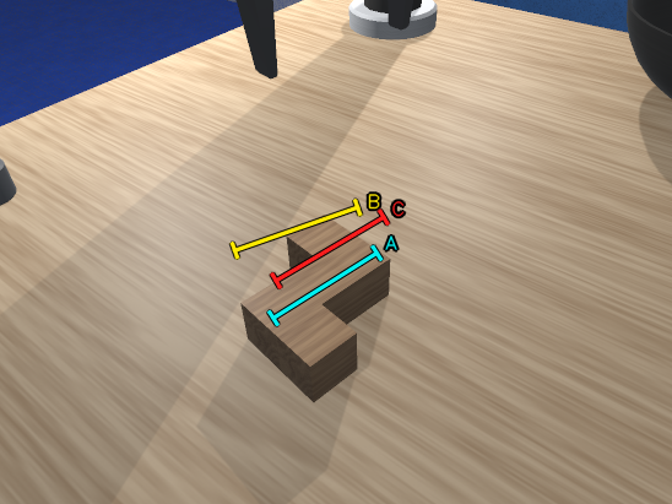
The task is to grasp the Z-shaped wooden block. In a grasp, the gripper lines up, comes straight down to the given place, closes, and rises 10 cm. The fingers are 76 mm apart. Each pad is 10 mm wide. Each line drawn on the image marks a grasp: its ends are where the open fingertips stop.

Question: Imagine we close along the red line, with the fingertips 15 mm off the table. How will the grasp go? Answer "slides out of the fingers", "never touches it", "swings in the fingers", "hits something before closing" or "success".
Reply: success
